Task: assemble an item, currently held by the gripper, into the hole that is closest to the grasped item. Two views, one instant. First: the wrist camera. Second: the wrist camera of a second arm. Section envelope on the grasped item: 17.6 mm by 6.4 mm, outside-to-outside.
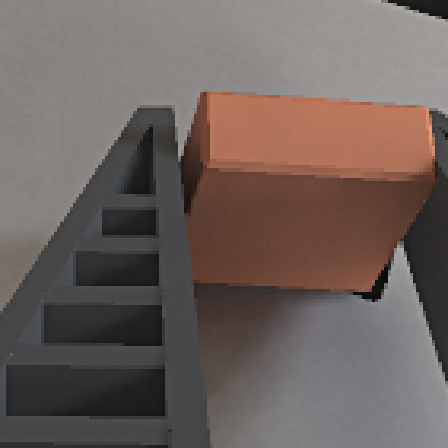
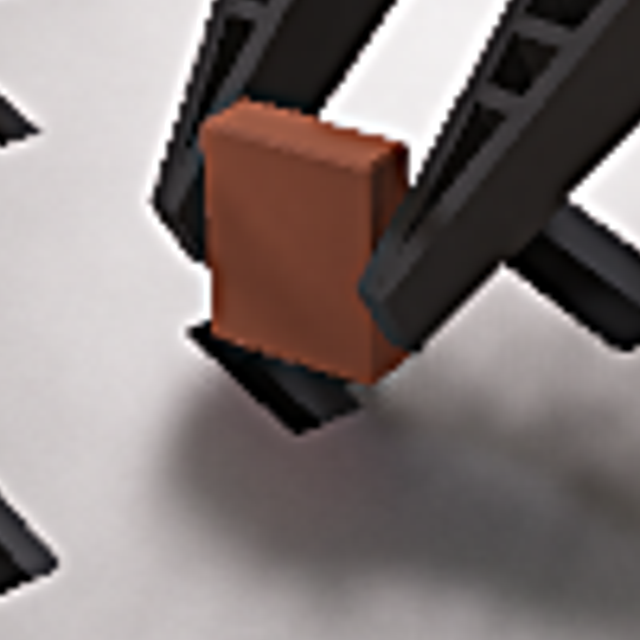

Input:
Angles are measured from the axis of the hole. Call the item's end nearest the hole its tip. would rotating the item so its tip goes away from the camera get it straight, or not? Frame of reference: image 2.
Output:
yes

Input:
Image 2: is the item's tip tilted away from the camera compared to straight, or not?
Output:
no

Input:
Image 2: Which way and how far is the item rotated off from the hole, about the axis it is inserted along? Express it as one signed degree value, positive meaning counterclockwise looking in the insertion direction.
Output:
+21°

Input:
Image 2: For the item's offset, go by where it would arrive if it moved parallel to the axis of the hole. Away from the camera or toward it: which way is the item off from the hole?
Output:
away

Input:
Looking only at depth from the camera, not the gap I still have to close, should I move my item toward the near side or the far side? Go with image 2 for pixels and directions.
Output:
Toward the near side.

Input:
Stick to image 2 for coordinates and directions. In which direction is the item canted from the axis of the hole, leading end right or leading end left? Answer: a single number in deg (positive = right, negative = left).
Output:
2
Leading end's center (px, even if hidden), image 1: (264, 252)
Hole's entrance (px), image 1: (286, 229)
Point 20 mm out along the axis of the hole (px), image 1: (311, 100)
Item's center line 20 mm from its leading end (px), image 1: (315, 142)
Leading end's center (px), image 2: (310, 349)
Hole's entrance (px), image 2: (271, 368)
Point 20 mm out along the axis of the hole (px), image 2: (271, 179)
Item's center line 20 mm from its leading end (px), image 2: (304, 145)
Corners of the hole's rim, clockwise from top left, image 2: (180, 330), (249, 303), (365, 407), (295, 437)
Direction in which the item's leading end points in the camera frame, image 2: [0.02, 0.87, 0.49]
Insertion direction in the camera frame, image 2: [-0.01, 0.80, 0.60]
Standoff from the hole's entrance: 1.3 mm
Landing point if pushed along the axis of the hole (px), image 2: (310, 361)
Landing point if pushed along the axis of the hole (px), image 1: (263, 259)
